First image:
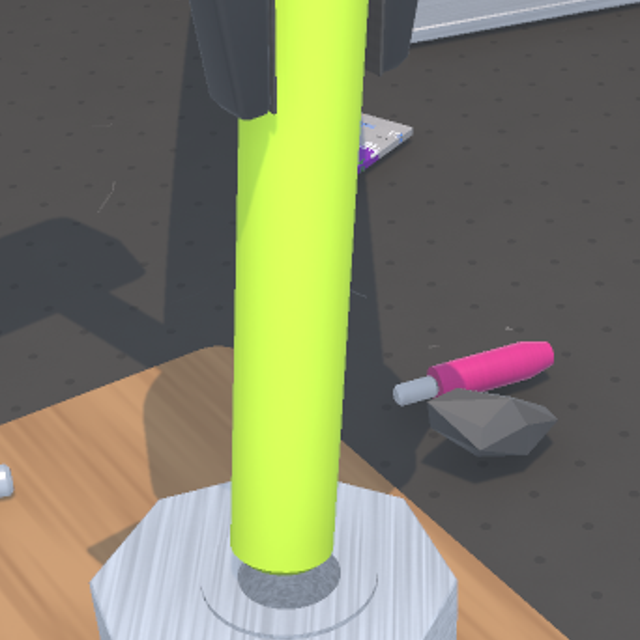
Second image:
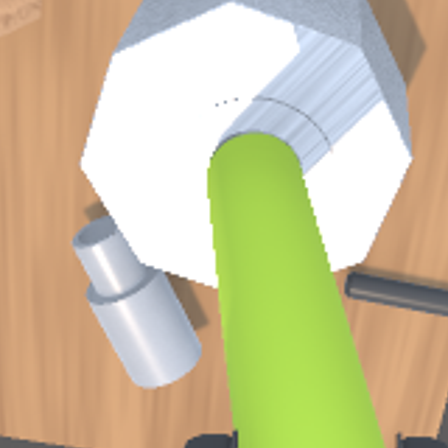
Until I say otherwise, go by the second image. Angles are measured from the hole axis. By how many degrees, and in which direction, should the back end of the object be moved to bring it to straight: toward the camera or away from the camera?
5°, away from the camera
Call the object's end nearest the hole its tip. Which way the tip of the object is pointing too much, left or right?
It points too much to the left.
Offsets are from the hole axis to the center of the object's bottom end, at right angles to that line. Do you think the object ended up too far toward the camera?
Yes
